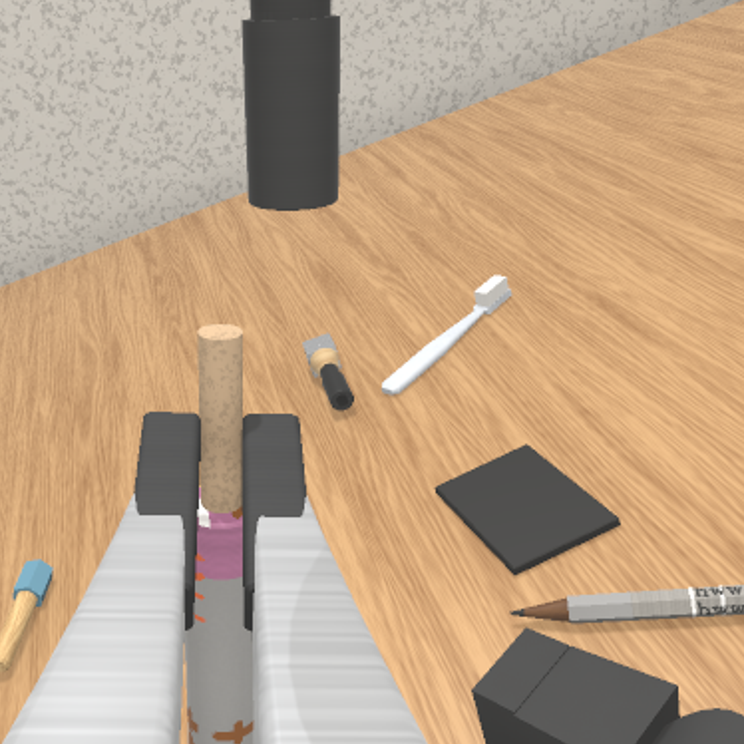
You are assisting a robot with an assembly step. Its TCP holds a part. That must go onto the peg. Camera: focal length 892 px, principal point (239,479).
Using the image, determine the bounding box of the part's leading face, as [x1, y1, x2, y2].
[248, 191, 338, 211]

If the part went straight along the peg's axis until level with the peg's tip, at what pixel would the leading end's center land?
(289,320)

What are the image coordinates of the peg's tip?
(220,331)

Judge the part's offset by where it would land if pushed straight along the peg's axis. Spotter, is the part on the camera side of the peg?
No

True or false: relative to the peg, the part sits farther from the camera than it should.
True

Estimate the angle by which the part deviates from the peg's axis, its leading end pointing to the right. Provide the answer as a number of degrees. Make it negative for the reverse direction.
3

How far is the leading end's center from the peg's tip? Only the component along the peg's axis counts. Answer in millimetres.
18.5 mm

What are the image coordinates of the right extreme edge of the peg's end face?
(242,331)

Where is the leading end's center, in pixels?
(293,201)

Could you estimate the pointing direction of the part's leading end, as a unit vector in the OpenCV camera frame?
[0.04, 0.87, 0.48]

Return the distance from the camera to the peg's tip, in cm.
13.9 cm
